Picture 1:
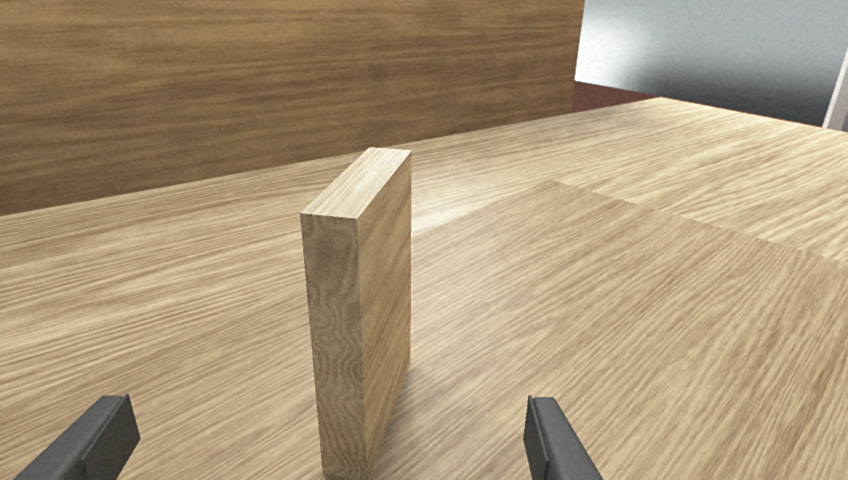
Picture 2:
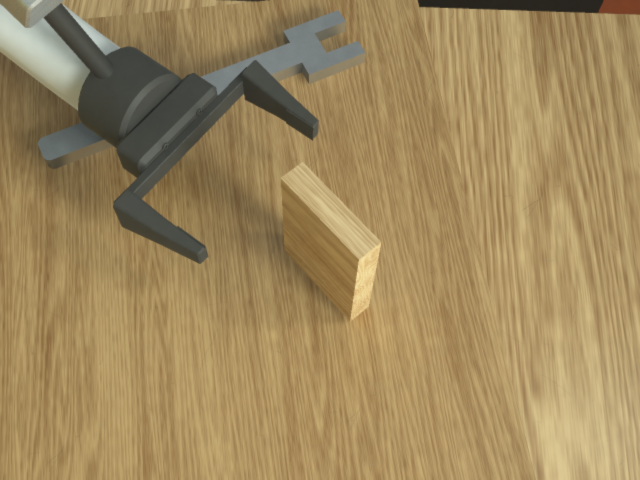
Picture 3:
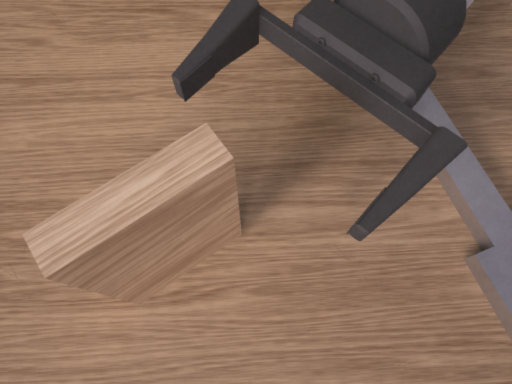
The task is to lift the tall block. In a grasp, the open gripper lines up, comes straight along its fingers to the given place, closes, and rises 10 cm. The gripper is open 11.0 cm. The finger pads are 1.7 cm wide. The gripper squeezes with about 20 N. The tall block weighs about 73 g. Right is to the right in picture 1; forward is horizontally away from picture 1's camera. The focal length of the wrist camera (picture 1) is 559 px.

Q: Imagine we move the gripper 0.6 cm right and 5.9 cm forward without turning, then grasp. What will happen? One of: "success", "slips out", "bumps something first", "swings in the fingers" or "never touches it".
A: success
